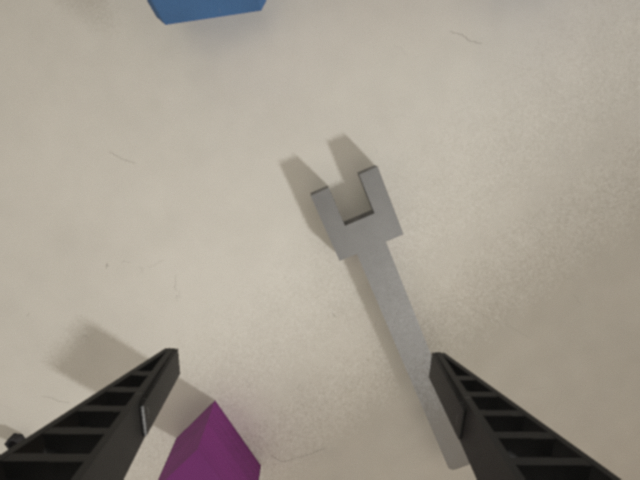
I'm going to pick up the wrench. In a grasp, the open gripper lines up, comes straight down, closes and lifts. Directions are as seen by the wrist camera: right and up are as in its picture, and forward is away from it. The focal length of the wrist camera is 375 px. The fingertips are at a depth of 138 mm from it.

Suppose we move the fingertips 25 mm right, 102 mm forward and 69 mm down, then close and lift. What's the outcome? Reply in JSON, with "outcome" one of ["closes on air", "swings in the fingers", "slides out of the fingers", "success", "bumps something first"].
{"outcome": "bumps something first"}

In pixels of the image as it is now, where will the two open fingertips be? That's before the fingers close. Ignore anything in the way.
[279, 418] and [422, 420]

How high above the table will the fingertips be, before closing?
6 mm

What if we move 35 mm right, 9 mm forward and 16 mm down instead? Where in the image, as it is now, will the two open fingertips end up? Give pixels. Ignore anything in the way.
[277, 394] and [510, 397]

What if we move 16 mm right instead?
[223, 360] and [472, 364]
